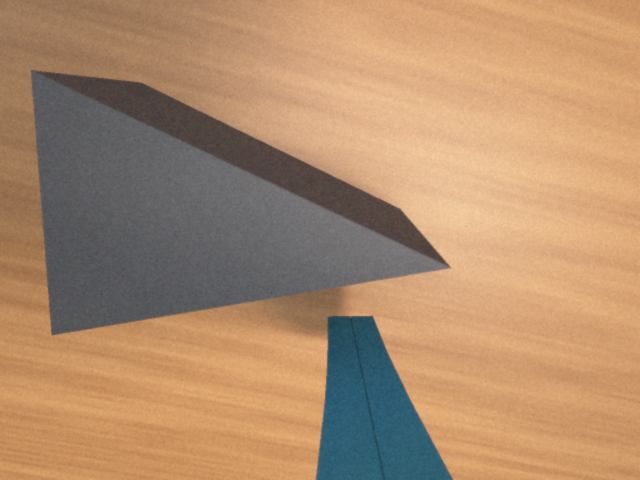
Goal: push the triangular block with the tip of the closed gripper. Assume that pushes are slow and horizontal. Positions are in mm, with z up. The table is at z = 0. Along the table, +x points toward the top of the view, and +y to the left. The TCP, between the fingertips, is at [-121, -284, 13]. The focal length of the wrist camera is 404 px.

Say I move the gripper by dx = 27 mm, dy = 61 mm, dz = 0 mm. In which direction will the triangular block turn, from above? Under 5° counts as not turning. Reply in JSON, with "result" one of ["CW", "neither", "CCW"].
{"result": "CW"}
